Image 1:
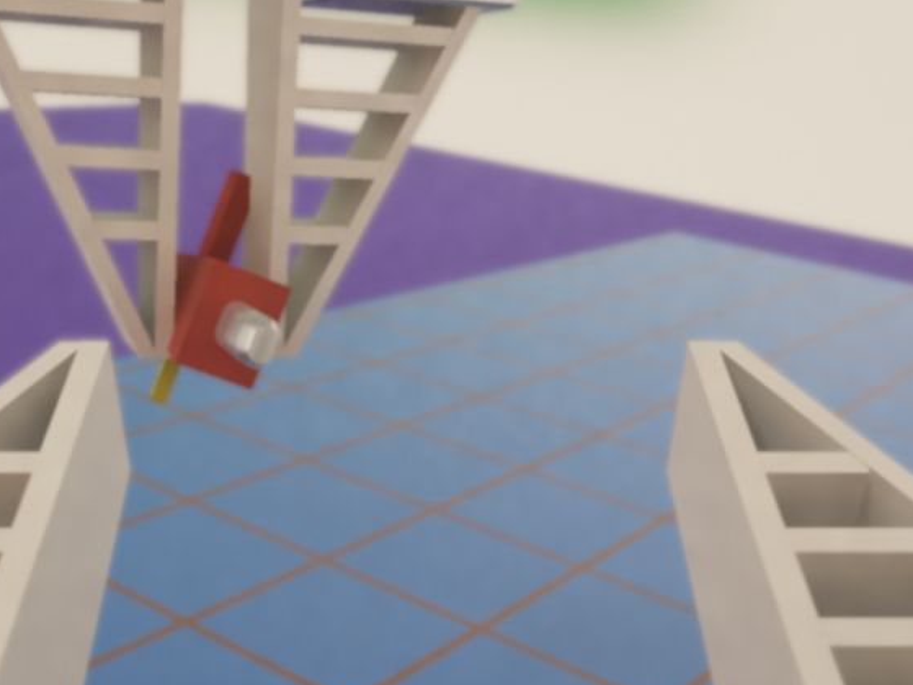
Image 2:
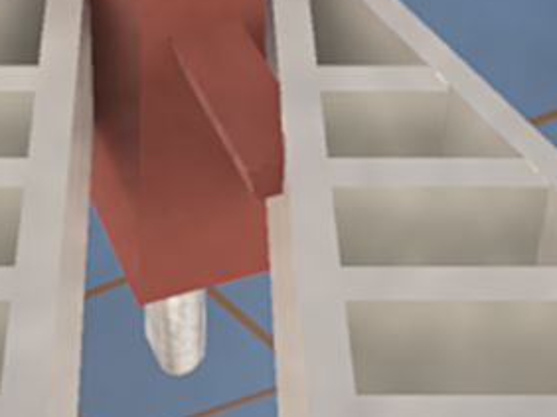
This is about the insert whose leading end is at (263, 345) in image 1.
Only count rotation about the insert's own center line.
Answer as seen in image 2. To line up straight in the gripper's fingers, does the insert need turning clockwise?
Yes
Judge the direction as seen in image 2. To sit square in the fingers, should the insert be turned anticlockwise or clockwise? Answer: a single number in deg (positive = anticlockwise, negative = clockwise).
-19.9
